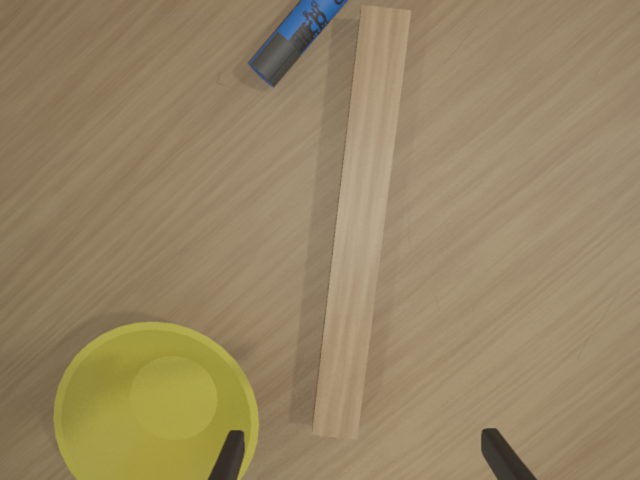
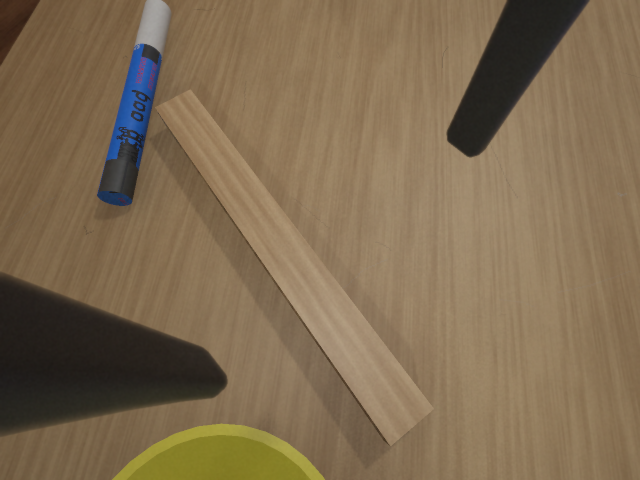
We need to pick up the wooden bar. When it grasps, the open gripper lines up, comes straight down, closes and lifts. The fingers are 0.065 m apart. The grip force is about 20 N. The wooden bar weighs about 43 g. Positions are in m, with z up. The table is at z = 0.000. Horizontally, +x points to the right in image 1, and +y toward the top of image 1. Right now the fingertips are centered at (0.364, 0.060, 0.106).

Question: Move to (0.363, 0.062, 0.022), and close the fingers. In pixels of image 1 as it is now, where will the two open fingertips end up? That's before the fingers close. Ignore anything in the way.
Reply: (274, 340) and (416, 338)

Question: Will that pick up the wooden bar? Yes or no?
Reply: No

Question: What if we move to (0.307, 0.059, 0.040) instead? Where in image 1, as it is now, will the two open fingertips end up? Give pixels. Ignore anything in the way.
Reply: (135, 360) and (290, 358)
